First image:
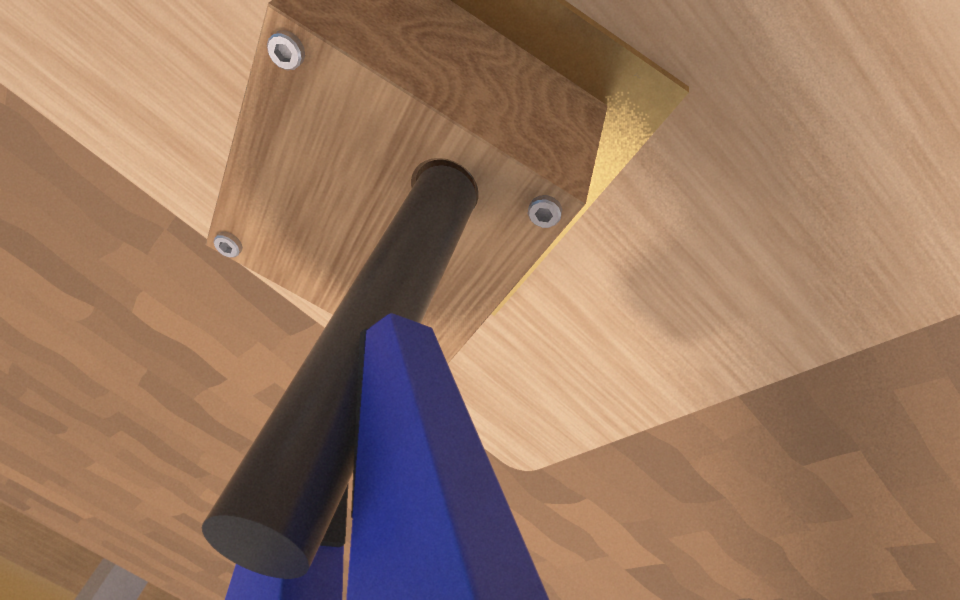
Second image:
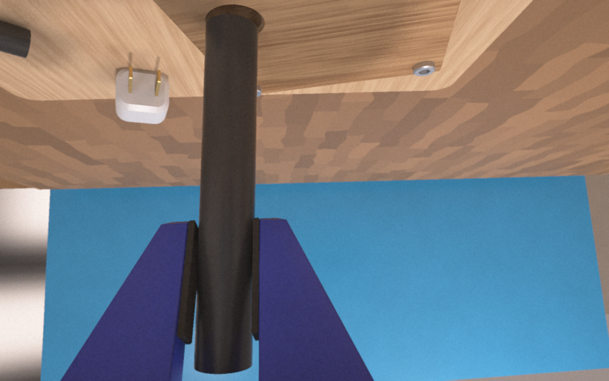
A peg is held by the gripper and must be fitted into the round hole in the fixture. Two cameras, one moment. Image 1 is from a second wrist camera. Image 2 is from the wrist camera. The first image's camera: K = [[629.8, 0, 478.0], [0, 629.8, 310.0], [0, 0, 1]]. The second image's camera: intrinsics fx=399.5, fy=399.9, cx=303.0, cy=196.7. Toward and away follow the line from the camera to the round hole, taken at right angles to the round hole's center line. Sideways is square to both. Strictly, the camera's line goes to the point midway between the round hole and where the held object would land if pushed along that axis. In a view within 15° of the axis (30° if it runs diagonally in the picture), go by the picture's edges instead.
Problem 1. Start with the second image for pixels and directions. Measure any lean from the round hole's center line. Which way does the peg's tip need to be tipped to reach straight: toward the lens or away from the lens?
Away from the lens, by 2°.

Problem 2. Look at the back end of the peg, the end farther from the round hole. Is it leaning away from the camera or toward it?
Away

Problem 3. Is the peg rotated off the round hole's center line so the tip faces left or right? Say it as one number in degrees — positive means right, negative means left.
2

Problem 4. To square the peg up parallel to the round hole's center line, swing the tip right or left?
Left

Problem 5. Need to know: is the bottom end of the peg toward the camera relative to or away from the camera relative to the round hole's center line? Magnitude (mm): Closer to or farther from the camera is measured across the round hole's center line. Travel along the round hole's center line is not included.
Toward, 0.3 mm

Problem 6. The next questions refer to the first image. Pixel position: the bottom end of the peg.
[445, 194]

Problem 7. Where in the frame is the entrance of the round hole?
[444, 189]

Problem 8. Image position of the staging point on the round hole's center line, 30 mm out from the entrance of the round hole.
[393, 287]

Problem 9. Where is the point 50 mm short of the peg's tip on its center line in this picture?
[347, 376]

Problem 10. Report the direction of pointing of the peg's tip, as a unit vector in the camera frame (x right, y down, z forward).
[0.23, -0.64, 0.74]

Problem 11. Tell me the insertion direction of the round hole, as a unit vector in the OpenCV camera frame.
[0.24, -0.67, 0.70]

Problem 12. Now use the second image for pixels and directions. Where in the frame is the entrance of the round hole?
[235, 22]

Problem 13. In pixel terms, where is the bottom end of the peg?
[232, 29]

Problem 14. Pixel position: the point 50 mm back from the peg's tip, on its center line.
[226, 243]

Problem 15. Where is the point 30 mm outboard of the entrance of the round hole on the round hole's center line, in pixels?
[237, 145]

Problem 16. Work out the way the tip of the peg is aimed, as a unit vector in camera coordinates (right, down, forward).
[0.00, -0.99, 0.12]

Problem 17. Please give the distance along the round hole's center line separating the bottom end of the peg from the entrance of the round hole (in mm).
1.8 mm

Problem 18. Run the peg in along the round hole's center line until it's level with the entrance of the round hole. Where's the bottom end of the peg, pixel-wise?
[232, 21]

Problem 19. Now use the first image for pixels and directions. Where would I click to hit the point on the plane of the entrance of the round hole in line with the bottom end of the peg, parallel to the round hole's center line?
[448, 189]
